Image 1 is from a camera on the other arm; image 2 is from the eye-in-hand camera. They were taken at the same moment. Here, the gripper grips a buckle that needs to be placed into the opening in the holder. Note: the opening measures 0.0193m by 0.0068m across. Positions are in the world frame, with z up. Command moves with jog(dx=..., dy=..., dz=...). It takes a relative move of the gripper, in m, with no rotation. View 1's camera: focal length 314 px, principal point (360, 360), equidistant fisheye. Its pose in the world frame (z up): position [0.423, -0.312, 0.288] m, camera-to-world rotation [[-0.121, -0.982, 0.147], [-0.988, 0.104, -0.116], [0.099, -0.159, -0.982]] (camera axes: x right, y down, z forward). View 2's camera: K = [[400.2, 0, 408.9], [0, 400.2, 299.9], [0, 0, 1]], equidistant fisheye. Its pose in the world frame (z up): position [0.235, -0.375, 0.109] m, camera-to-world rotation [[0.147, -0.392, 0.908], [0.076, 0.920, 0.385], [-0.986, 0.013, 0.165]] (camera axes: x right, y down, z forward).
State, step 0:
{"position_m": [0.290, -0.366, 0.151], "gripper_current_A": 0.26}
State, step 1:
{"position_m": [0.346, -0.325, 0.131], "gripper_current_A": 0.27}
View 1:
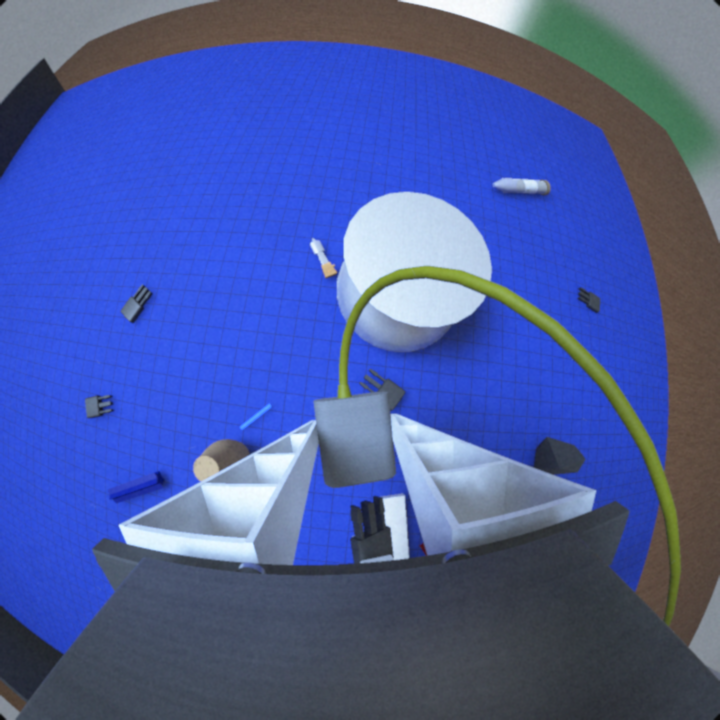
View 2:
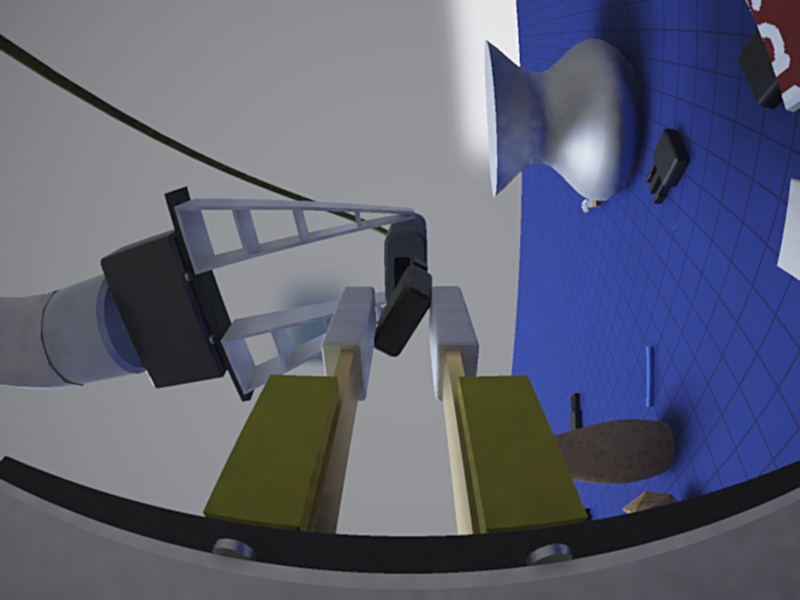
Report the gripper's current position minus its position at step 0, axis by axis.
[0.056, 0.041, -0.020]

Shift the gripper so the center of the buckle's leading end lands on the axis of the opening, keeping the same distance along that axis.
jog(dx=0.000, dy=0.005, dz=0.004)

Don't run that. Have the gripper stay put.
jog(dx=0.000, dy=0.000, dz=0.000)
